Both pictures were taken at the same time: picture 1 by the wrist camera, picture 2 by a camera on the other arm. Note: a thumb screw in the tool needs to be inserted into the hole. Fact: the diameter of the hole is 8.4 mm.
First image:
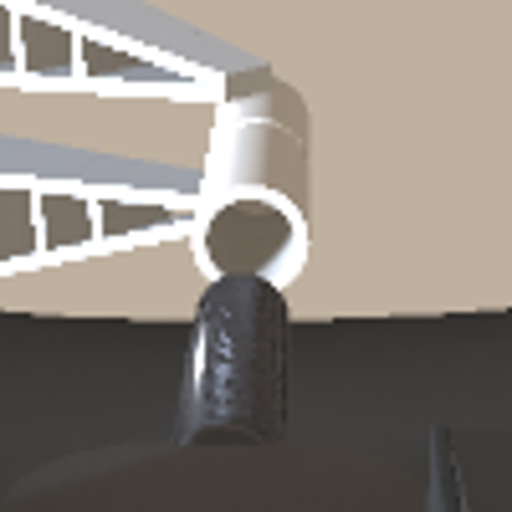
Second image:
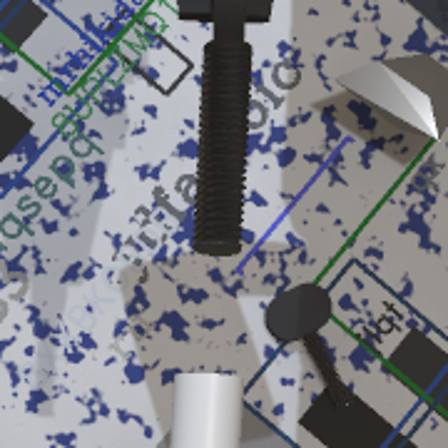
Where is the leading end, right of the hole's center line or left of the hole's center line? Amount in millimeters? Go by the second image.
0 mm
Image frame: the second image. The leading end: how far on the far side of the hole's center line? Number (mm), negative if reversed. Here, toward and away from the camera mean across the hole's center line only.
0
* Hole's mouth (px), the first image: (250, 241)
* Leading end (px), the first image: (243, 315)
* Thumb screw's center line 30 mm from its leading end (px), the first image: (224, 469)
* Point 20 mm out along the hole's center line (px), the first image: (242, 317)
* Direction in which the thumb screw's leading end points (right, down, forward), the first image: [0.03, -0.36, 0.93]
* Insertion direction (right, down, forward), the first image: [0.02, -0.37, 0.93]
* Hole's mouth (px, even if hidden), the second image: (209, 377)
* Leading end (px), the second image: (216, 250)
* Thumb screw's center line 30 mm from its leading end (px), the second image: (227, 56)
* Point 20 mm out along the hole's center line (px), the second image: (217, 248)
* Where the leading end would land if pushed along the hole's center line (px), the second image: (209, 377)
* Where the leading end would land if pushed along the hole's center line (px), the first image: (251, 241)
